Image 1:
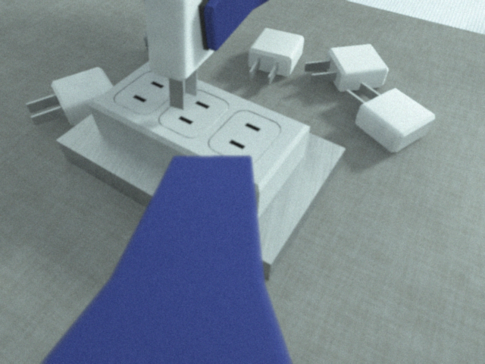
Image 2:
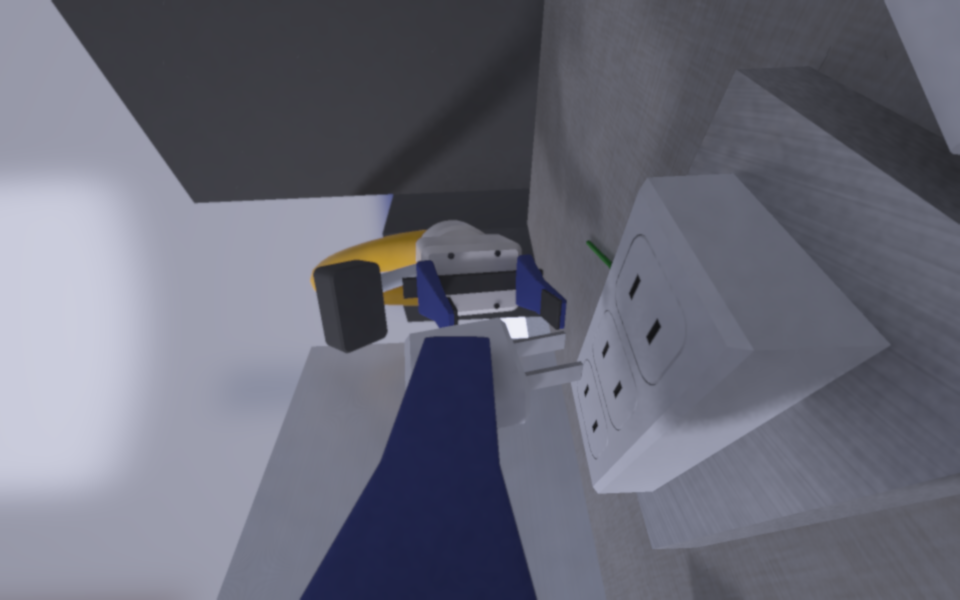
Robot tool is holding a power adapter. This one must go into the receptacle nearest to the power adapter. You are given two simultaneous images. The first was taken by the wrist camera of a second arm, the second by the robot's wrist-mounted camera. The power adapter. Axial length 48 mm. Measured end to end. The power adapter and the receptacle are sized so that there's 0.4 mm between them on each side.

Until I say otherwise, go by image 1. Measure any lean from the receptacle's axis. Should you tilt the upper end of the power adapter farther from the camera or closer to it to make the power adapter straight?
closer
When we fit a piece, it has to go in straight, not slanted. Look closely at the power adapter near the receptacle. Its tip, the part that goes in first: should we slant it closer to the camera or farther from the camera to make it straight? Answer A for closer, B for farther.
B
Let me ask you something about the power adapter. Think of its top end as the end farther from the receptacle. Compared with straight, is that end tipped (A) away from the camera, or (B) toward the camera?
A
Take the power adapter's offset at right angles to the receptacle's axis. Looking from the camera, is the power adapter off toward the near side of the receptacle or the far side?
Near side
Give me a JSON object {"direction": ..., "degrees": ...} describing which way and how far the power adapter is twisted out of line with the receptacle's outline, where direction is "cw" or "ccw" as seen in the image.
{"direction": "ccw", "degrees": 13}
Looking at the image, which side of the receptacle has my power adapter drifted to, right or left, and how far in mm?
Left, 3.8 mm
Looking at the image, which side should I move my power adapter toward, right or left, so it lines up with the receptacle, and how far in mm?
Right, 3.8 mm
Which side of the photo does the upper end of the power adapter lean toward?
The right.
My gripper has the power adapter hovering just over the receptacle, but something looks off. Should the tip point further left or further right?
Further right.
